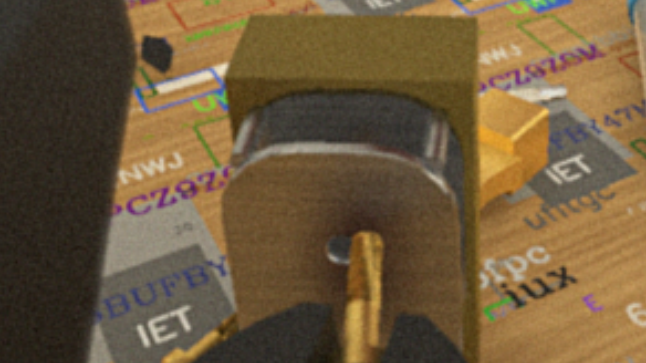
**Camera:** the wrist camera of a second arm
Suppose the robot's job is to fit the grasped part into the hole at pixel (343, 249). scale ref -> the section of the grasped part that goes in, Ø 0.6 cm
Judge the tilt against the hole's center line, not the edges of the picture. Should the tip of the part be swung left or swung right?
It should be swung right.
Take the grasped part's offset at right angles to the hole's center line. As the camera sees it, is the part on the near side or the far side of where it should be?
the near side
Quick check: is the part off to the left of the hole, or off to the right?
It's off to the right.
